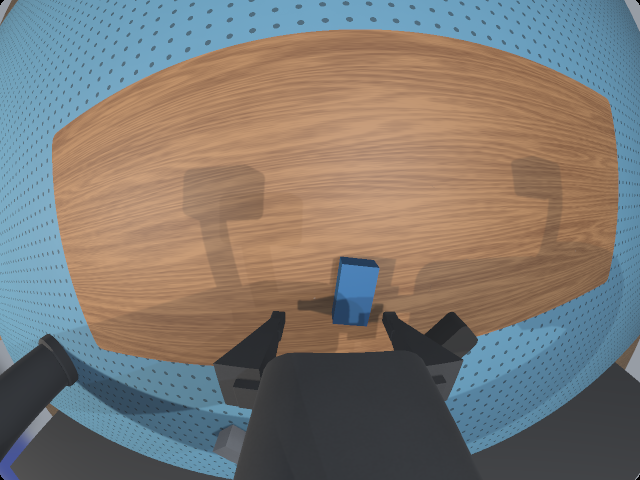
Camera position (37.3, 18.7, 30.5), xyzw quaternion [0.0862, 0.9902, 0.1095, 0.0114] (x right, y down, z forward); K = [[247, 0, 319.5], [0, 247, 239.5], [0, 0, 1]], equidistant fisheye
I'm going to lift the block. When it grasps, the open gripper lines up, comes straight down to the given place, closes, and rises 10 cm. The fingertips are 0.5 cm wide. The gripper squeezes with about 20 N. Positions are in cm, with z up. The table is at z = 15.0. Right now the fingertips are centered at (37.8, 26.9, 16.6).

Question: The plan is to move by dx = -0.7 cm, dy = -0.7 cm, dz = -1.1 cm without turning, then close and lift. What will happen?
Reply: It's held firmly, and lifts cleanly.
